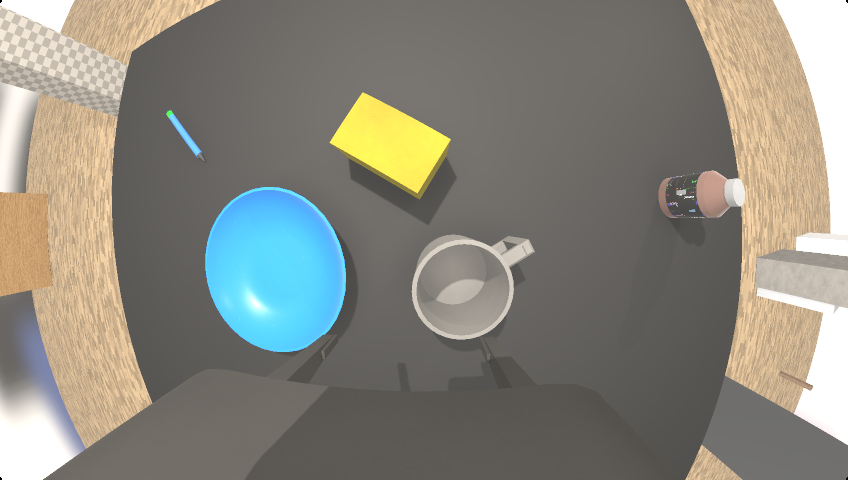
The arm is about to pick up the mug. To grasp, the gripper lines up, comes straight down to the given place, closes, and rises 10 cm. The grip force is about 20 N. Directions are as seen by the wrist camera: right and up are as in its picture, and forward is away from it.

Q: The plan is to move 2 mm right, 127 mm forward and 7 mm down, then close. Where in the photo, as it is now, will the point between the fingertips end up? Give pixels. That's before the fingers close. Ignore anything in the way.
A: (416, 302)

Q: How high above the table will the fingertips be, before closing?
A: 52 mm

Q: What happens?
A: It's held firmly, and lifts cleanly.

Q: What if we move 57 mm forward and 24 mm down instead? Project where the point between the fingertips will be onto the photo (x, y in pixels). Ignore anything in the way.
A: (412, 347)

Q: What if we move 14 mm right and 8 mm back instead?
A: (435, 346)

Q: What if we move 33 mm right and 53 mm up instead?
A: (476, 234)

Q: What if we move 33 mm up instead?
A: (406, 275)
